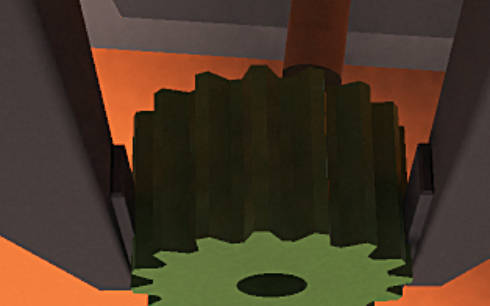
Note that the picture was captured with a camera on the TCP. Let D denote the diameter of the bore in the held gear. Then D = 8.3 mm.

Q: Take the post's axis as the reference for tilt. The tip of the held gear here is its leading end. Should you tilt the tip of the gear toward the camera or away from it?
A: toward
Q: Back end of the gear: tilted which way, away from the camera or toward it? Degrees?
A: Toward the camera, 4°
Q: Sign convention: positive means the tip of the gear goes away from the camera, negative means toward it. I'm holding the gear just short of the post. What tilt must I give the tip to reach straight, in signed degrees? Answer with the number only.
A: -4
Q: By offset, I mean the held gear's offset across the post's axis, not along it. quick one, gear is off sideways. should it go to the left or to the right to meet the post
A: to the right
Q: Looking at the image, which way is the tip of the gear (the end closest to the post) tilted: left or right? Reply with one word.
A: left
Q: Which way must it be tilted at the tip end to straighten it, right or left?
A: right
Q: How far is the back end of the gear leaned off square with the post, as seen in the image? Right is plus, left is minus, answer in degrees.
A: 8°
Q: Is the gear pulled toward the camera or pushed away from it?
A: pulled
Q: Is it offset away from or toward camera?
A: Toward
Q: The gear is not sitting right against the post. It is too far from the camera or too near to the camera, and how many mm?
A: Too near to the camera, by 3.8 mm.
